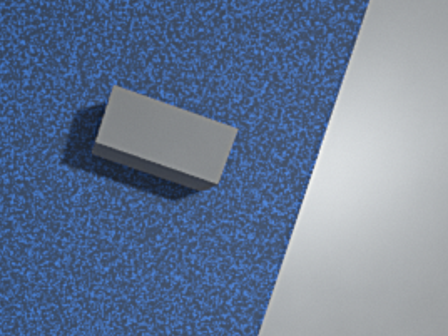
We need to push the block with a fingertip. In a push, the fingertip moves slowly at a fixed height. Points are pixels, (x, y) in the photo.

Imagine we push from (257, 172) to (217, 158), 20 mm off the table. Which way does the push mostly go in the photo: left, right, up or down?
left

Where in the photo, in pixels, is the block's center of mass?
(160, 141)

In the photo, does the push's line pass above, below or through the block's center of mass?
Through it

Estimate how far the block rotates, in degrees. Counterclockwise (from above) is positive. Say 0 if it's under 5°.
0
